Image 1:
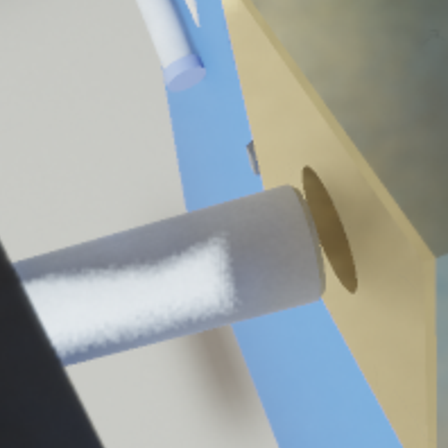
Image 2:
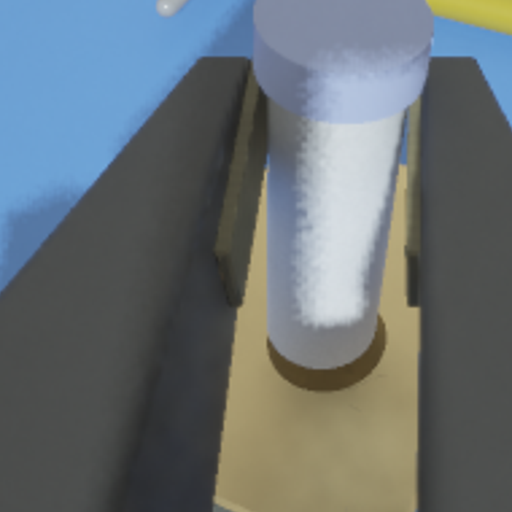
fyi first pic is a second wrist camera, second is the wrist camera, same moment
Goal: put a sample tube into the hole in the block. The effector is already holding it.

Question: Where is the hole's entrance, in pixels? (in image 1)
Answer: (328, 230)
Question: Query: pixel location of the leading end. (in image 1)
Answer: (308, 241)
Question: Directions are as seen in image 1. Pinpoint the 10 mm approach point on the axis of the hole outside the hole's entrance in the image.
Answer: (258, 256)
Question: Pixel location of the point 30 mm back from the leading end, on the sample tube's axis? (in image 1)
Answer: (102, 297)
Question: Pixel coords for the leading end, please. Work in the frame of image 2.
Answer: (321, 325)
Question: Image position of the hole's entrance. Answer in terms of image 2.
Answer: (327, 338)
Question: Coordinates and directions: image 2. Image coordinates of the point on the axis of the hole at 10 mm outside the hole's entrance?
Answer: (323, 302)
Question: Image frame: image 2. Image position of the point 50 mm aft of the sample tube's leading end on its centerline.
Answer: (339, 86)
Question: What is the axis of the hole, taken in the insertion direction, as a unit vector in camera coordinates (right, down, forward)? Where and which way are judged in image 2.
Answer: [-0.02, 0.70, 0.72]
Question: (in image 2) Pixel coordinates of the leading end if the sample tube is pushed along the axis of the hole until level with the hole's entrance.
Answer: (322, 335)
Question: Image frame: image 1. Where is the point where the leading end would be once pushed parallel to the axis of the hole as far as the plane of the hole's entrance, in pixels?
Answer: (328, 233)
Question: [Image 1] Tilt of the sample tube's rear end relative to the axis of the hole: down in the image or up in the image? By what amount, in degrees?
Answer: up, 6°
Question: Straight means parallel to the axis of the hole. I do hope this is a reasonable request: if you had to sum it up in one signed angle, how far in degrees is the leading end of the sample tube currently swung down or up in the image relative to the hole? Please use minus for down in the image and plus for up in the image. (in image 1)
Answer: -6°
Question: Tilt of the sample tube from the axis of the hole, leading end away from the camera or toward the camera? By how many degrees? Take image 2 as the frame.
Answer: toward, 1°
